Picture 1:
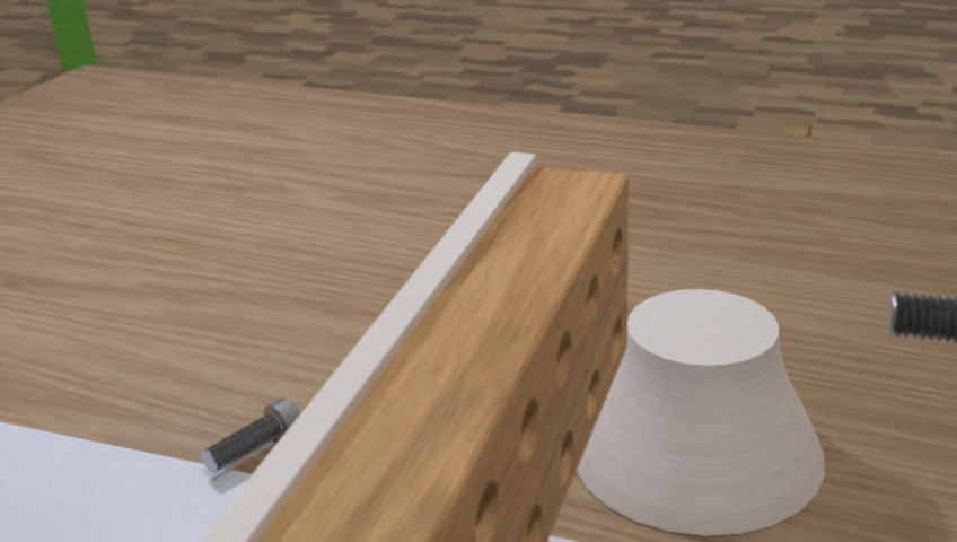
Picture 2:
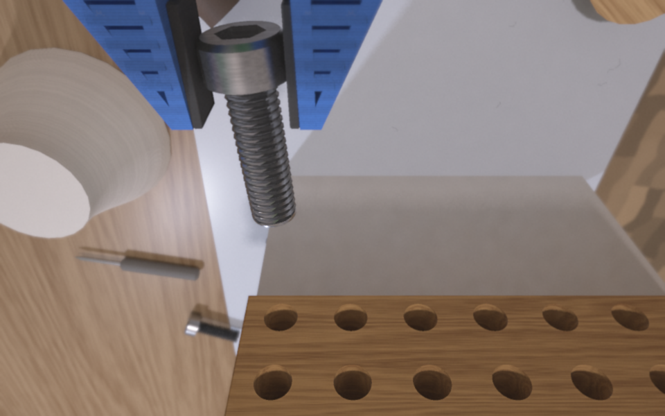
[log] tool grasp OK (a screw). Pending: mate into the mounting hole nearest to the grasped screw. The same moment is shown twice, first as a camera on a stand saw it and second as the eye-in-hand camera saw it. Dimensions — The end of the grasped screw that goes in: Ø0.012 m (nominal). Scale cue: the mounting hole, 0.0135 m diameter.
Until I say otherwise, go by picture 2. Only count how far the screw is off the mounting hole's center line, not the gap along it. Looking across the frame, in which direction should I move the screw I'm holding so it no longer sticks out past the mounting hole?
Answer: To the left.

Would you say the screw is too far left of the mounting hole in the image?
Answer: No

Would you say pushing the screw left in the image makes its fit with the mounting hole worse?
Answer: No

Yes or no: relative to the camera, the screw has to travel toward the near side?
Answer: Yes

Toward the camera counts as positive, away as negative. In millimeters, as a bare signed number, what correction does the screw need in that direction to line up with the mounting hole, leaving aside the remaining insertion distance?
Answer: 5.3

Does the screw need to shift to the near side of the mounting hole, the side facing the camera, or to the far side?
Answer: near

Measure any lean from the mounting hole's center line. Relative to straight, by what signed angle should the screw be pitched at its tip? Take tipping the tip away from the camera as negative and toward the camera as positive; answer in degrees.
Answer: -2°

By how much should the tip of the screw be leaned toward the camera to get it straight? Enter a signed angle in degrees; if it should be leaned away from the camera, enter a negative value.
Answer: -2°

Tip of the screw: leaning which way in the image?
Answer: Right
